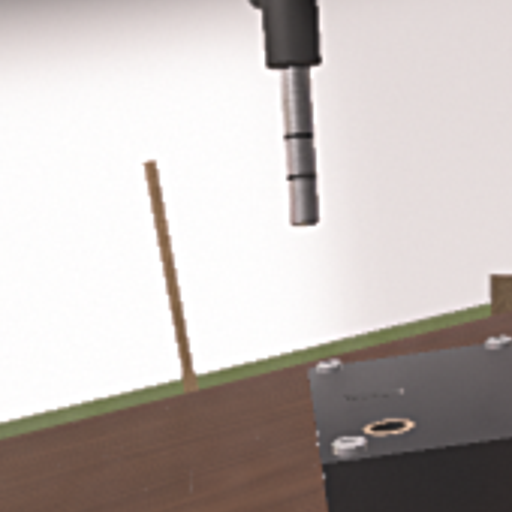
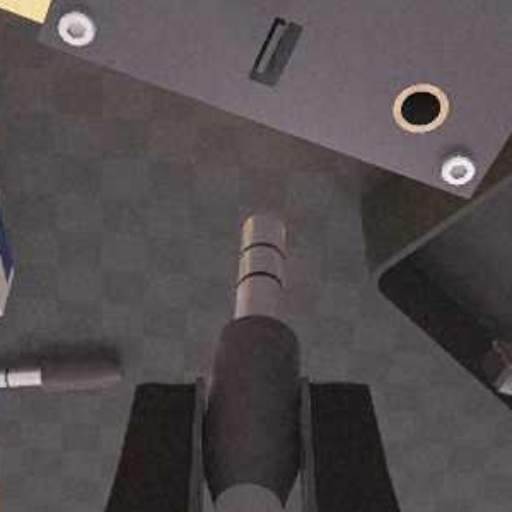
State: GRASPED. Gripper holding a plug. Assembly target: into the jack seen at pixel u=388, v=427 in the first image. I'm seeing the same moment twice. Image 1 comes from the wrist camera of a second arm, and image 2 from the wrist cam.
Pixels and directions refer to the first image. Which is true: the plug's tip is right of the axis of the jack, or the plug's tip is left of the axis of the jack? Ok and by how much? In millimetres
left, 11.6 mm

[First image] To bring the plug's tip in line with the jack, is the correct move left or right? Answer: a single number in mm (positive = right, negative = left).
11.6

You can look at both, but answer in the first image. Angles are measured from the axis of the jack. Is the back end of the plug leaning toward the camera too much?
No

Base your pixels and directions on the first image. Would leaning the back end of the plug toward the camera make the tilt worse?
No

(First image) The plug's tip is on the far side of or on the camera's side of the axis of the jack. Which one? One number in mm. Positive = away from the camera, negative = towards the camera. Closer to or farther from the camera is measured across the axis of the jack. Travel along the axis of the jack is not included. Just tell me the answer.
25.3

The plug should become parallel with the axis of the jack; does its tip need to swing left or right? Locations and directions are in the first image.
right

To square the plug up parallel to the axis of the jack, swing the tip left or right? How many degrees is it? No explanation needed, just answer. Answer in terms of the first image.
right, 4°
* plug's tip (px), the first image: (305, 227)
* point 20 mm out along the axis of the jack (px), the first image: (377, 322)
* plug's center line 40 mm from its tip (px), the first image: (289, 8)
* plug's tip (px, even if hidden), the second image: (263, 229)
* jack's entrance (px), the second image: (420, 108)
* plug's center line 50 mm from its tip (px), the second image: (251, 458)
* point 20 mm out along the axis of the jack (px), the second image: (435, 170)
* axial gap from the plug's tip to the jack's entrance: 36.9 mm
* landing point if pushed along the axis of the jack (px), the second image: (262, 106)
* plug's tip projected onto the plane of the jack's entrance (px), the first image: (328, 403)

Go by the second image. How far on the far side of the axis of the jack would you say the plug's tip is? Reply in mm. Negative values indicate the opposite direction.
-4.8

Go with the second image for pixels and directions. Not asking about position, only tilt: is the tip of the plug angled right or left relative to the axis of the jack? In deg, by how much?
right, 1°

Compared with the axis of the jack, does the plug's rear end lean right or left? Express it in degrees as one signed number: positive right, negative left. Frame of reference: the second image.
-1
